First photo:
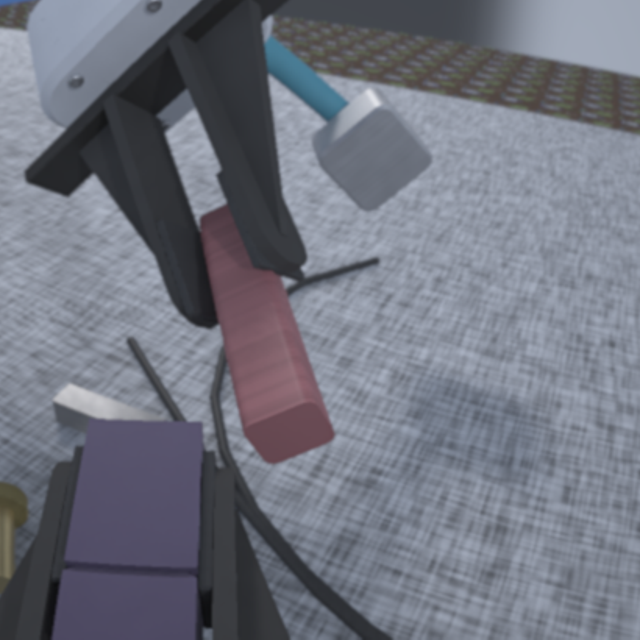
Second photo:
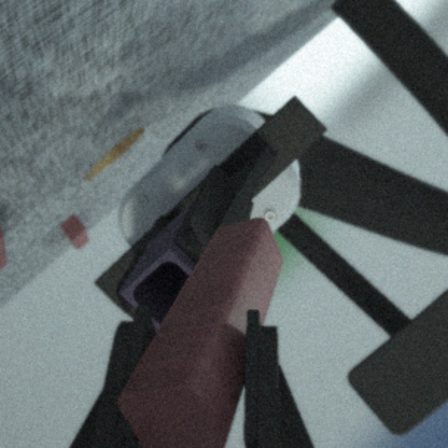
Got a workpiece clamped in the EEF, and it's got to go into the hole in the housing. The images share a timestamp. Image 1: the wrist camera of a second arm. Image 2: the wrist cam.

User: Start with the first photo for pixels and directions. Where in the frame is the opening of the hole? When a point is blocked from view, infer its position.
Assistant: (151, 451)

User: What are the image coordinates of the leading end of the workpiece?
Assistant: (290, 434)

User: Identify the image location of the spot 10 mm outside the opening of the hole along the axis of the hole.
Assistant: (155, 412)

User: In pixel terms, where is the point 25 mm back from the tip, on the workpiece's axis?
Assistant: (265, 346)

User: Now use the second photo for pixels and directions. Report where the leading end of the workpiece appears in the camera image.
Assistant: (249, 247)

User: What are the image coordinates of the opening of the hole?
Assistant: (170, 297)

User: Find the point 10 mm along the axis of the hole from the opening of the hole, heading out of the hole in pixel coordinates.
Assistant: (164, 312)

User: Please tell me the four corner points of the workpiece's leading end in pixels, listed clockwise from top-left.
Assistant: (212, 229), (265, 214), (286, 265), (233, 278)

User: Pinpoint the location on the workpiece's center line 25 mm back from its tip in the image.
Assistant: (228, 293)

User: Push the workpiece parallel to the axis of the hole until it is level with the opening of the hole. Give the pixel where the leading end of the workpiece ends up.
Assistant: (249, 245)

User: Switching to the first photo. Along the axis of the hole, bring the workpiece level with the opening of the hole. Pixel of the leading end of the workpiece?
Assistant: (290, 442)

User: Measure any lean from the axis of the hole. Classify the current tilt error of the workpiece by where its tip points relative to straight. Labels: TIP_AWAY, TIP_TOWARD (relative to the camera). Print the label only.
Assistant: TIP_TOWARD

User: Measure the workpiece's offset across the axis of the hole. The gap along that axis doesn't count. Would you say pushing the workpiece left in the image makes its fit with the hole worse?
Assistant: No

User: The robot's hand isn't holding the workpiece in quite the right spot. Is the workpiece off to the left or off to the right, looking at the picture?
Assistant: It's off to the right.

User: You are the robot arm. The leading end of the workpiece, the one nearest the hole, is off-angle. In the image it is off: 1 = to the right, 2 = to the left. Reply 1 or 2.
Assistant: 1

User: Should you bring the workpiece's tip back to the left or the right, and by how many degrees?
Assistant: The left, 9°

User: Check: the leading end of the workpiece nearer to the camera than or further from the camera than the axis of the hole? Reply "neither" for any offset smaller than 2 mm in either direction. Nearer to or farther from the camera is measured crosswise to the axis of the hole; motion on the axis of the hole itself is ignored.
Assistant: Nearer

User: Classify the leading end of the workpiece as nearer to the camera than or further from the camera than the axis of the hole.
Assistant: Nearer

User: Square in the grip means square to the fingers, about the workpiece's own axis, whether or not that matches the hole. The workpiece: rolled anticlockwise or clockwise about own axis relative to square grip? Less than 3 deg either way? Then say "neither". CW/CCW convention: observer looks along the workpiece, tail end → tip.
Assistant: Anticlockwise

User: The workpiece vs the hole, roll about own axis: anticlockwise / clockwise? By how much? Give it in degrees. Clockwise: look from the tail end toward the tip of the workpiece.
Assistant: 24 deg clockwise
